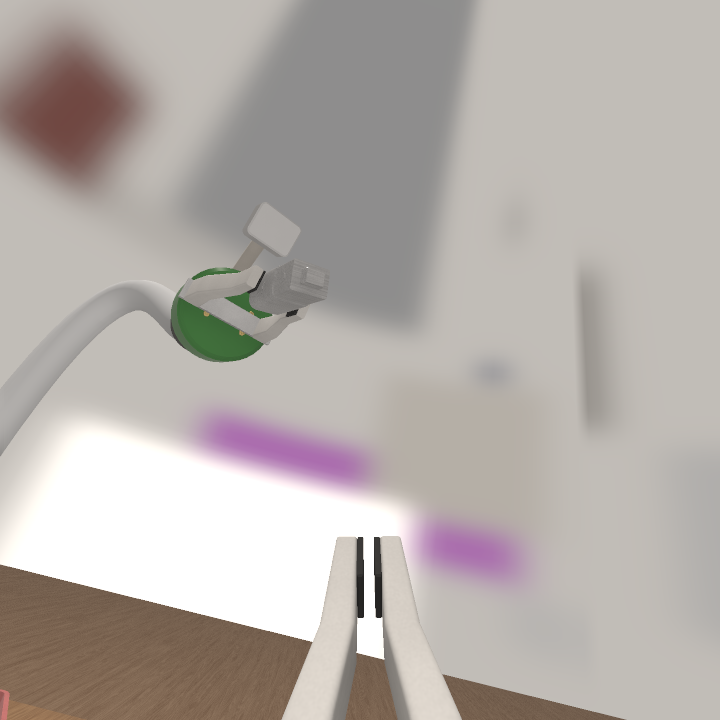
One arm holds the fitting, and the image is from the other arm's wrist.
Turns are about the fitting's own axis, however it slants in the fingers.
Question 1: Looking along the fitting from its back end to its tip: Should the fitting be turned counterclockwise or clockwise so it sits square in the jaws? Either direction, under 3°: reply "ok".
counterclockwise
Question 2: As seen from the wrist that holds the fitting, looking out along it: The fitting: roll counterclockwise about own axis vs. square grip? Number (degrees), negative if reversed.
-17
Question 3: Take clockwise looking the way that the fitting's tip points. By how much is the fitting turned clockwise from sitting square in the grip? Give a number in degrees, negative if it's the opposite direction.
+17
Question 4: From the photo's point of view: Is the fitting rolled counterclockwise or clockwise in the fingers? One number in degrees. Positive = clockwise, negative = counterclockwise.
-17
